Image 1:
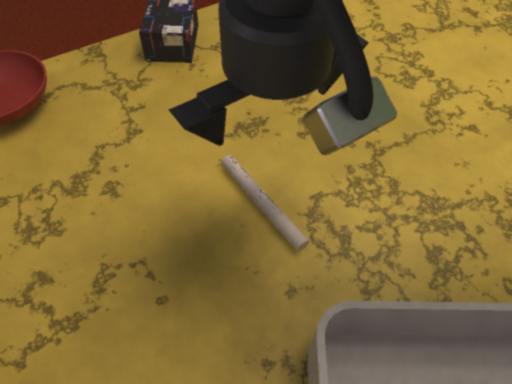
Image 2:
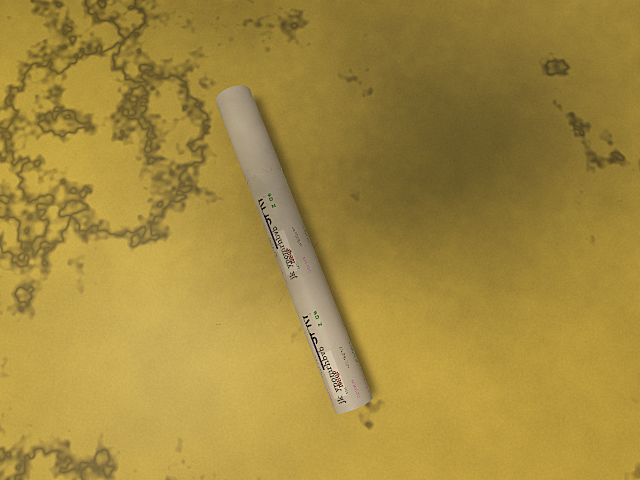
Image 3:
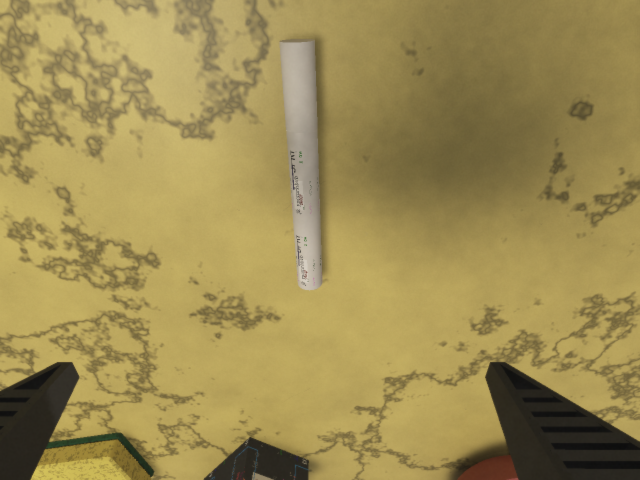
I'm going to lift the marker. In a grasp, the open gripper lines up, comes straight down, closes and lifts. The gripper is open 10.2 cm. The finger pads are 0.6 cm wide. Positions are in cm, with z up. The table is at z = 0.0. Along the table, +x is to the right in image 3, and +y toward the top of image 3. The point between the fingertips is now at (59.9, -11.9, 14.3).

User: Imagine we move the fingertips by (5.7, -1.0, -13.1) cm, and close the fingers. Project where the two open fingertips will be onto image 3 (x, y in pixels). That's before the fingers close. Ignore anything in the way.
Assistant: (314, 186) and (502, 185)

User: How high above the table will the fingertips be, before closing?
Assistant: 1.2 cm

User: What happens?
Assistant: A finger hits the marker on the way in.

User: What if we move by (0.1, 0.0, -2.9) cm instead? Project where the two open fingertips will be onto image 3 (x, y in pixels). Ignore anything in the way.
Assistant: (129, 293) and (457, 293)

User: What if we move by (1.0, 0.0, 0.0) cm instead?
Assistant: (116, 369) and (528, 369)
